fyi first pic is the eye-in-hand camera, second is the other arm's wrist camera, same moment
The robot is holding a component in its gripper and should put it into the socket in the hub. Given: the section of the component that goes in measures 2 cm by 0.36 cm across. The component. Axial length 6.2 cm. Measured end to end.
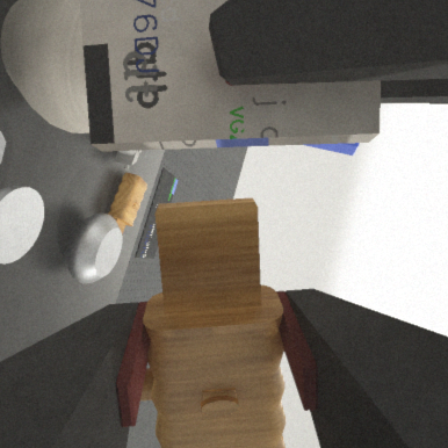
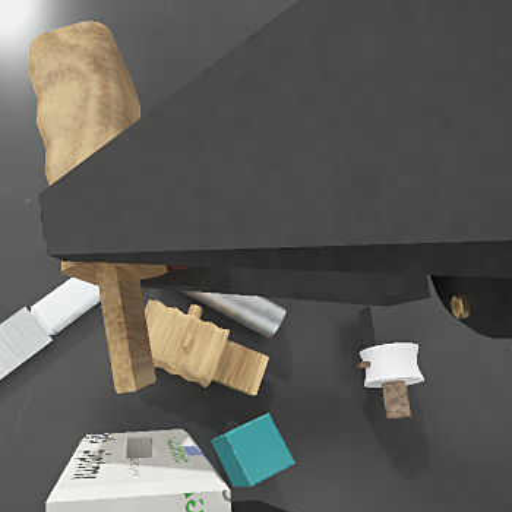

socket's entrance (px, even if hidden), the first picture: (212, 146)
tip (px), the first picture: (206, 202)
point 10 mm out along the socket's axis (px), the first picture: (215, 197)
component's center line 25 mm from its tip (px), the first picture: (213, 316)
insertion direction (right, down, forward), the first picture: [-0.04, -0.99, -0.12]
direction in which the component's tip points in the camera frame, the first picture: [-0.06, -0.97, -0.22]
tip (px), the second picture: (138, 387)
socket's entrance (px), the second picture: (140, 446)
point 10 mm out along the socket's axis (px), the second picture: (137, 393)
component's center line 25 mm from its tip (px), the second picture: (117, 258)
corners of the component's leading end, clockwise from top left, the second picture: (117, 393), (139, 383), (155, 381), (135, 390)
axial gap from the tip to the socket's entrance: 1.10 cm
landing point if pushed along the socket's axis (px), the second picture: (141, 444)
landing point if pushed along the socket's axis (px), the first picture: (203, 146)

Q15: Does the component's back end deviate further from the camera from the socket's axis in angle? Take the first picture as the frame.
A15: yes

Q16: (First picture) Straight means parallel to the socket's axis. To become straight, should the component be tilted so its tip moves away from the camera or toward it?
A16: It should be tilted so its tip moves away from the camera.

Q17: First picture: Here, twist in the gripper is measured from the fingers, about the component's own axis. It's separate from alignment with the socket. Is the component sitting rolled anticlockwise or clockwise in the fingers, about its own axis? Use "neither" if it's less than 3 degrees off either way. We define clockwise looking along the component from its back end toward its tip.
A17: neither

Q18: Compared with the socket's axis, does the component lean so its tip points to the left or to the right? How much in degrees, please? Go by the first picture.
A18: left, 1 degree

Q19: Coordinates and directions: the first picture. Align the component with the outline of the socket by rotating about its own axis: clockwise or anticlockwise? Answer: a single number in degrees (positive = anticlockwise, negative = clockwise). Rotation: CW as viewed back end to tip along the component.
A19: 13
